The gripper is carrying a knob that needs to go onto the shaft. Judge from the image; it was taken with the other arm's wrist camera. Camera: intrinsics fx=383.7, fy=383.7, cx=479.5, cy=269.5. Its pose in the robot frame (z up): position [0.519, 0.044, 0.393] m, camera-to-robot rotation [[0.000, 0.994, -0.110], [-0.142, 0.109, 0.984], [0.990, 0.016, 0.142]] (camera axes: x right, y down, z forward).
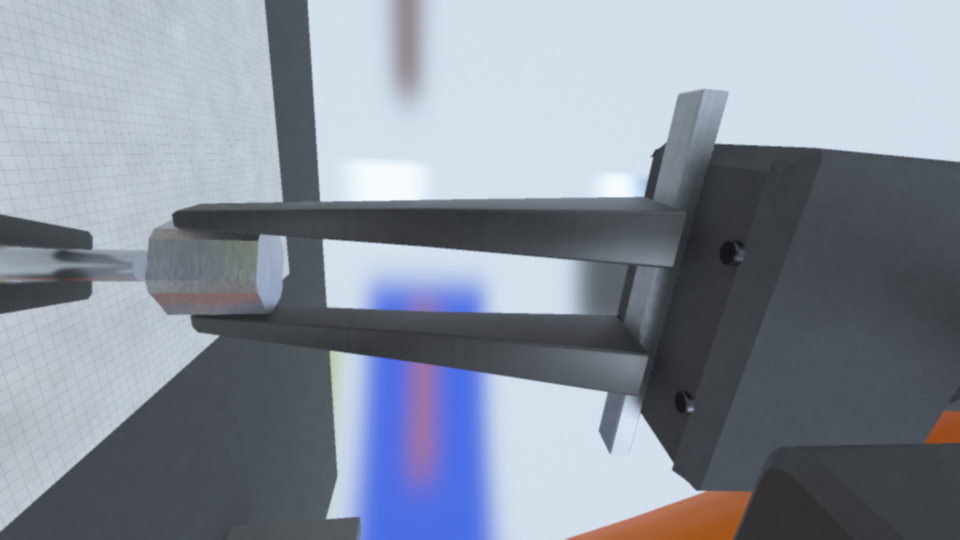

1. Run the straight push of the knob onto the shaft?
Yes. It's lined up and straight, so slide it straight on.
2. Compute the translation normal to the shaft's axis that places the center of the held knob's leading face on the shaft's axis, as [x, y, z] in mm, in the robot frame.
[0.0, 0.0, 0.0]
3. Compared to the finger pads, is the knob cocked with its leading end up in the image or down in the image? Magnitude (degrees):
0°
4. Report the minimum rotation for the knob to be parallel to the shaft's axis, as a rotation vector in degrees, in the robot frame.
[0, 0, 0]
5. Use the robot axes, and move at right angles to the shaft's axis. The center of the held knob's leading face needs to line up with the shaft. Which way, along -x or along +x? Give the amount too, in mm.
0.0 mm
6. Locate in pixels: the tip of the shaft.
[142, 265]
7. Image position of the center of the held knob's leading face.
[173, 266]
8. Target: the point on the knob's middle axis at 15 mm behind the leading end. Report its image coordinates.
[247, 266]
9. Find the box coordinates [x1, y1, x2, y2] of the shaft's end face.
[132, 250, 152, 281]
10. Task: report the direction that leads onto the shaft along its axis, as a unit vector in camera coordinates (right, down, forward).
[-0.97, -0.01, -0.23]
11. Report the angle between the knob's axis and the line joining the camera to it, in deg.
65
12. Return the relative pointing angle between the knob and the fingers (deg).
9
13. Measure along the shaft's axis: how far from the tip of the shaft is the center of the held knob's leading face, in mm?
5.8 mm
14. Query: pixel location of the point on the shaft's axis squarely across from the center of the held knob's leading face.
[173, 266]
